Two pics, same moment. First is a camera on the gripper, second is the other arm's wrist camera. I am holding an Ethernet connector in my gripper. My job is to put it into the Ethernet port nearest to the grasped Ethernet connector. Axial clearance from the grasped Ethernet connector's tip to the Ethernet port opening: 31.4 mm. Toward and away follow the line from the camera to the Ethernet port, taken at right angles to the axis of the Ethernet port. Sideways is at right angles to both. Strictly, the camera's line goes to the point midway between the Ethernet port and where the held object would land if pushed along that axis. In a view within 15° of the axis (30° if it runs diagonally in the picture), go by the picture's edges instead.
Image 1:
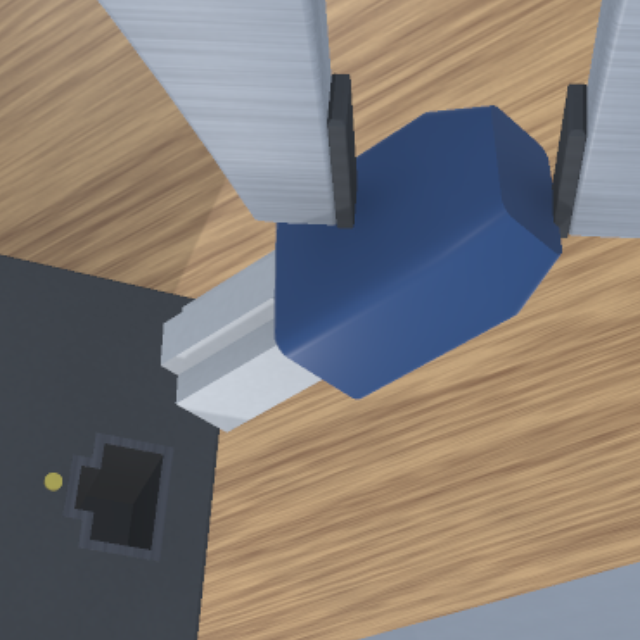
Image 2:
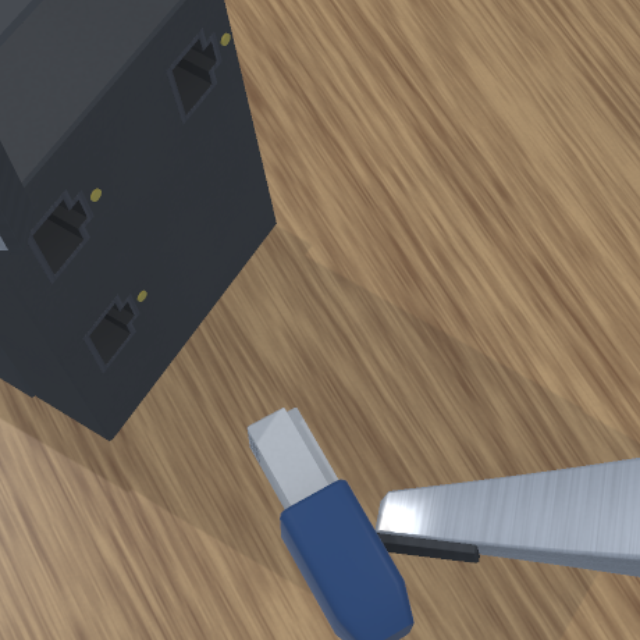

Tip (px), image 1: [202, 370]
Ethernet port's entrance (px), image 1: [127, 496]
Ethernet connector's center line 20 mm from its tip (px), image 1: [356, 279]
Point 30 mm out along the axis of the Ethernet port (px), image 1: [198, 376]
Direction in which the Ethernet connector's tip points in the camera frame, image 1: [-0.76, 0.45, 0.47]
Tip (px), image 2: [266, 426]
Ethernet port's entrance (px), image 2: [110, 334]
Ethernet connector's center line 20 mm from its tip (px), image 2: [326, 533]
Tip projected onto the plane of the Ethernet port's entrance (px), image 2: [110, 335]
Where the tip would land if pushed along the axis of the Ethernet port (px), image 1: [127, 495]
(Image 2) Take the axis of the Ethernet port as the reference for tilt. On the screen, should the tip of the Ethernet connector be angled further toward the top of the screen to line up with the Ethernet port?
No
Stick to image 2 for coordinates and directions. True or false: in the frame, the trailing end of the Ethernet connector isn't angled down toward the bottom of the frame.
False
